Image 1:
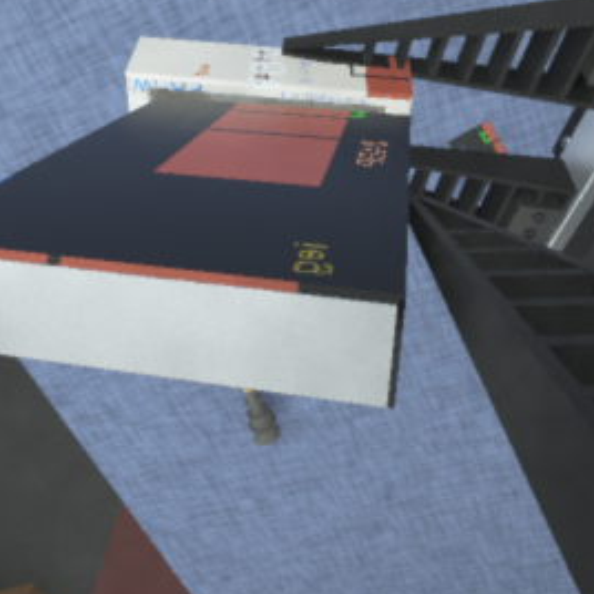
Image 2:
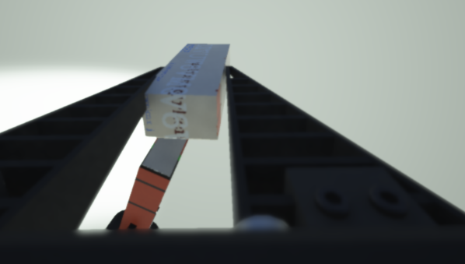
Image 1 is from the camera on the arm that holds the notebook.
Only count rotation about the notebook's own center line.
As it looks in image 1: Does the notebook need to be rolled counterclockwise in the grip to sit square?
Yes

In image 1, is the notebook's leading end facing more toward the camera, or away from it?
Away

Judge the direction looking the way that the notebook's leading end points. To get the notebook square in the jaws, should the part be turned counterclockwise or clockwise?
Counterclockwise
